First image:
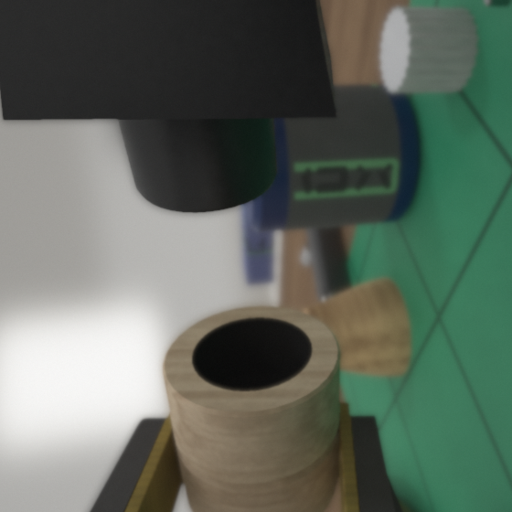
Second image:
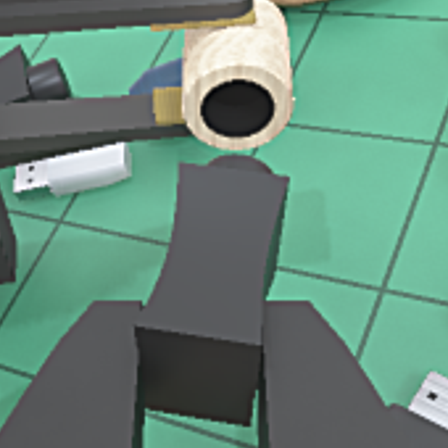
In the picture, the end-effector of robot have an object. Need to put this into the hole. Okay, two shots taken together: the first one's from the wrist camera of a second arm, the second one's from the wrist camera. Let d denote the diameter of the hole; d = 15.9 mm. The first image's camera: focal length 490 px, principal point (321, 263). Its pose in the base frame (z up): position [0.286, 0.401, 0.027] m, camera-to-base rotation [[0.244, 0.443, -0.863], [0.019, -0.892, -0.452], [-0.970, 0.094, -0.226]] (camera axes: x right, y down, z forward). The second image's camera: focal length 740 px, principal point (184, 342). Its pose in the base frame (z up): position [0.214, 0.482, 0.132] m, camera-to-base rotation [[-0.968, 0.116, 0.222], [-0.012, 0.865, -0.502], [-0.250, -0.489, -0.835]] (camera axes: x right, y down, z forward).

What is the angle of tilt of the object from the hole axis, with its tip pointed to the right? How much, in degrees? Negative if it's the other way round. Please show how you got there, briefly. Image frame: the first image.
Tip at (208, 178)
10 mm back along its center line: (193, 87)
If it were straight, that would be at (197, 83)
The difference has a component of 3.8 px to the left
At about 10.28 px/mm, that's 3.8 / 10.28 = 0.4 mm
Its rear end leans asin(0.4 / 10) = 2° that way, so its tip points to the right
=> 2
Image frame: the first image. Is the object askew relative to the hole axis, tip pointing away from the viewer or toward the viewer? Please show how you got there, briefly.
If it were straight, the object would be seen about 73° from end-on
It's seen about 63° from end-on
Its rear end leans 73 - 63 = 10° toward the viewer, so its tip points away from the viewer
=> Away
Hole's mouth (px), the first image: (252, 350)
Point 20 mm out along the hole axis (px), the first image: (240, 209)
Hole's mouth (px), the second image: (237, 110)
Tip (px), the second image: (239, 182)
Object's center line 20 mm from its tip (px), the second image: (222, 264)
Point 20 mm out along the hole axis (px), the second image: (239, 179)
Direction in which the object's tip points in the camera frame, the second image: [0.19, -0.84, 0.51]
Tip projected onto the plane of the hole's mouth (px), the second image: (236, 97)
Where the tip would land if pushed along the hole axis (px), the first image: (228, 351)
